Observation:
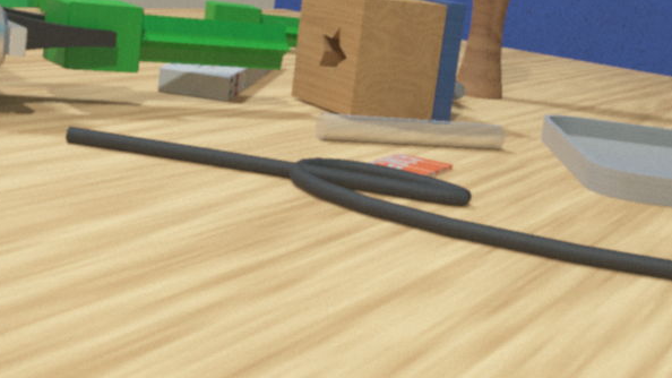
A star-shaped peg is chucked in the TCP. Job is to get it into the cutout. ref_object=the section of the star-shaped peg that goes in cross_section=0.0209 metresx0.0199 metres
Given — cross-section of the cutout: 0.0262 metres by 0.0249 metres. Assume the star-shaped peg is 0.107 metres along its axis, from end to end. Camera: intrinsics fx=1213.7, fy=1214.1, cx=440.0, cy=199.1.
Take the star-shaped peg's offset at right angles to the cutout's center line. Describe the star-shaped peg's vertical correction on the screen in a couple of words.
Move it down
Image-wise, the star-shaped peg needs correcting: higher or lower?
Lower
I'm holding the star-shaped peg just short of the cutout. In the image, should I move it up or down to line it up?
down
